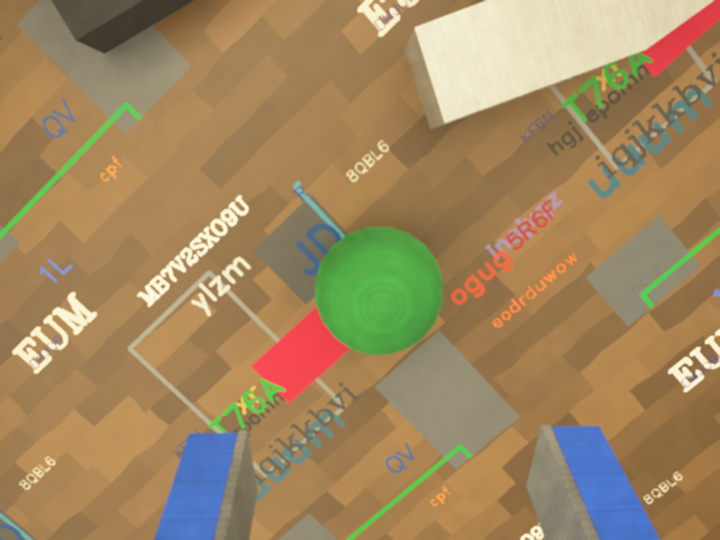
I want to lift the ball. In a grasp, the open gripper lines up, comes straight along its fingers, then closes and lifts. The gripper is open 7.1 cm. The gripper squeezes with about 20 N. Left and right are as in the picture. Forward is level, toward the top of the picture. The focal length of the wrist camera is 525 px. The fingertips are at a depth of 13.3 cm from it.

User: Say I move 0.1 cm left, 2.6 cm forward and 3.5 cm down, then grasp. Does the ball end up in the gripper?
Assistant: No

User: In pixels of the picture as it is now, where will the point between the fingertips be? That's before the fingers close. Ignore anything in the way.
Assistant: (381, 318)
